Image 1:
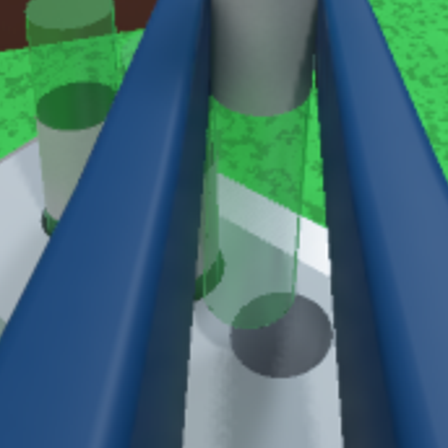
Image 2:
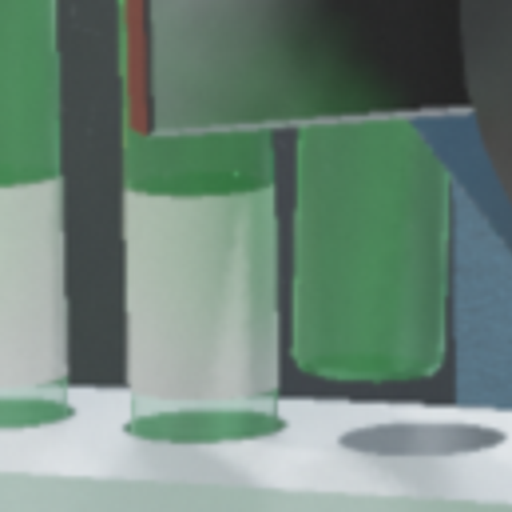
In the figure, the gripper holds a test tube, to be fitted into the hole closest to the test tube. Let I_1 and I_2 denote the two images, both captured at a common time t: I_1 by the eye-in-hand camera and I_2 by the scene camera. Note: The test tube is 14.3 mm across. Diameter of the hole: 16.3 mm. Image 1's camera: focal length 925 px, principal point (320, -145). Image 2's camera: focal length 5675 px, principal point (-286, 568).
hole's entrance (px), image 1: (281, 333)
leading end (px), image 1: (249, 294)
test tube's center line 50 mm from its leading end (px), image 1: (264, 19)
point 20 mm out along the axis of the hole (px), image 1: (282, 233)
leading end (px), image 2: (367, 367)
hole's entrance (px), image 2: (422, 438)
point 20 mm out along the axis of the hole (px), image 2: (419, 231)
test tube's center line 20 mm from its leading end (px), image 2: (374, 159)
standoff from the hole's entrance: 7.2 mm
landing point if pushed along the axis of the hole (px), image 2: (368, 441)
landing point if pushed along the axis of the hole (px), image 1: (249, 328)
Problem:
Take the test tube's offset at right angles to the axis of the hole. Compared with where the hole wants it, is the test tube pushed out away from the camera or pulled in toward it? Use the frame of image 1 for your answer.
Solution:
Pushed out
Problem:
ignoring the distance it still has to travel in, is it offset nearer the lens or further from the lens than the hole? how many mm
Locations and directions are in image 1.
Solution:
further from the lens, 1.0 mm
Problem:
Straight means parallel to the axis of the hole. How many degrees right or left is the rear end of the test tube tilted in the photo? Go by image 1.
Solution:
3° right.
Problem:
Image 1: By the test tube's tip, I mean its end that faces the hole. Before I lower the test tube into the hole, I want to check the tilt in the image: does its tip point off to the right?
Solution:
No
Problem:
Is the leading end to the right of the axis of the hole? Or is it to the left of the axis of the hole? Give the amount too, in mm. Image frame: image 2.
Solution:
left, 5.1 mm
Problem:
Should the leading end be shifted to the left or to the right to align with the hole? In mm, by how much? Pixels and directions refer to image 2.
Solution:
right, 5.1 mm
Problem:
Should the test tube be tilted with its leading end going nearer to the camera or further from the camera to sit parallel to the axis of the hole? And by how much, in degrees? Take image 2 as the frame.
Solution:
0°
